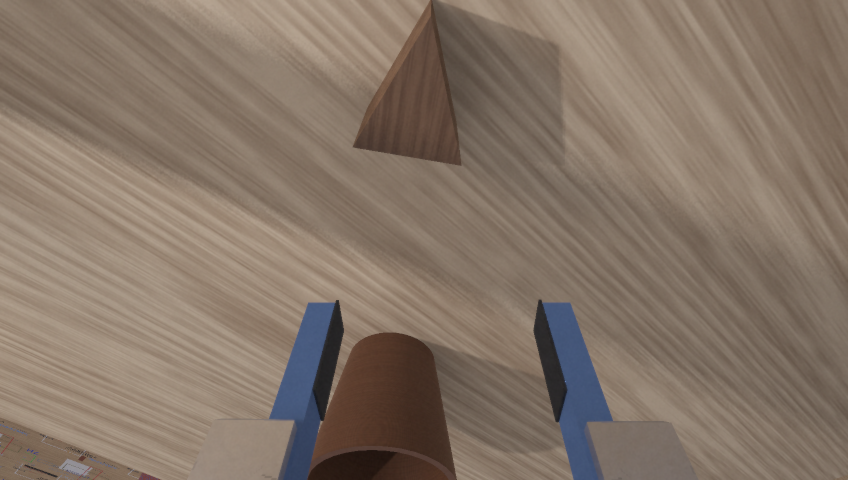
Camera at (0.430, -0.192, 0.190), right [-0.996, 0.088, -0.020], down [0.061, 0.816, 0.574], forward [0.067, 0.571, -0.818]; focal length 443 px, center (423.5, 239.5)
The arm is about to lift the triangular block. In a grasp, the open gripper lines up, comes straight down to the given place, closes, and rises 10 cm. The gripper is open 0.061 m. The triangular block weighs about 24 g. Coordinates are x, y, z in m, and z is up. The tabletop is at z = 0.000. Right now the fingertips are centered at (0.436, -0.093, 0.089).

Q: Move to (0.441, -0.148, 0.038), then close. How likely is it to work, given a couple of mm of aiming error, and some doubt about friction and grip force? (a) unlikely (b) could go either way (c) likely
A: c
